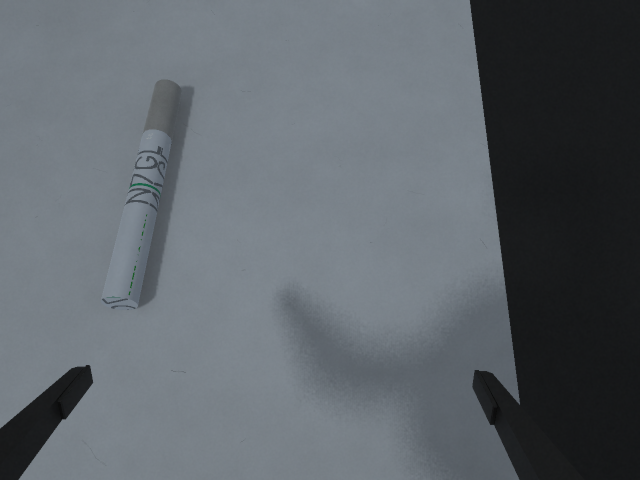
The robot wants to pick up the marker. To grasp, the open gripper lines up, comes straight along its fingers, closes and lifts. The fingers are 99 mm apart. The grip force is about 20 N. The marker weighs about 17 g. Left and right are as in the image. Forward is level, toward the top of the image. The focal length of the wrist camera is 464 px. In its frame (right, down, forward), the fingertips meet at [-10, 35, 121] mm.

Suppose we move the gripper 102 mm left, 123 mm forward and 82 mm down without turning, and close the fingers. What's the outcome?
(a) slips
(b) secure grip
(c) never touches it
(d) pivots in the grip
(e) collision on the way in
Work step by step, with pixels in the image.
Open fingertips: [24, 185] and [205, 186]
Their height above the table: 3 mm
Way in: clear.
The fingers overlap it by 23 mm from their tips.
Width at the pads: 16 mm
Once gripped, the pads press on it about 5° from head-on.
Weight: about 17 g
Center of mass: [147, 181]
The pads can hold that.
Answer: b

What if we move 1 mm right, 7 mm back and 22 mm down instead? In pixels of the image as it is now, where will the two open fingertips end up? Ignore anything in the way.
[123, 416] and [460, 420]
